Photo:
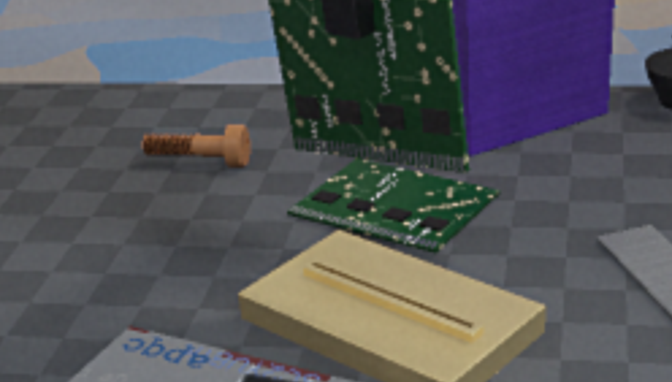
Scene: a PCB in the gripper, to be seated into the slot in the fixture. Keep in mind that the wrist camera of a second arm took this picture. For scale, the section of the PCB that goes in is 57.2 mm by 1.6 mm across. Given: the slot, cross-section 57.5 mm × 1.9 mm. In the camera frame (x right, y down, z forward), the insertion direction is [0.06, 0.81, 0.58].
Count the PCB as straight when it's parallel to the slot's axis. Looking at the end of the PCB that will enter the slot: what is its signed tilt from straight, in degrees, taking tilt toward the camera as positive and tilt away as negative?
6°
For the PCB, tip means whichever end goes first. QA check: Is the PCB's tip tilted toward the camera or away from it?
The tip is tilted 6° toward the camera.
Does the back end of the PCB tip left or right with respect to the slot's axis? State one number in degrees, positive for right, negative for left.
-4
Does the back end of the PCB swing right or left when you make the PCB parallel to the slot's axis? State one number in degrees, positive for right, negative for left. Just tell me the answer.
4
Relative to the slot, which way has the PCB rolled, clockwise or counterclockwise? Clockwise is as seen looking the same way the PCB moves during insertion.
Counterclockwise
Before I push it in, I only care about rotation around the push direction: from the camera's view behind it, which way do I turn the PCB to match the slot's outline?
Clockwise
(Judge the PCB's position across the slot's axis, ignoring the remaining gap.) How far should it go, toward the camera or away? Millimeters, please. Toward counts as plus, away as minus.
+5.2 mm
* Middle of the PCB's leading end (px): (377, 159)
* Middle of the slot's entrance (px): (389, 293)
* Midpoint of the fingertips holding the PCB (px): (361, 26)
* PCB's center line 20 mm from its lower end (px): (367, 86)
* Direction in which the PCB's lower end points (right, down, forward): [0.14, 0.86, 0.49]
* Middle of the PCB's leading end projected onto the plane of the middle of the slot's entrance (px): (386, 283)
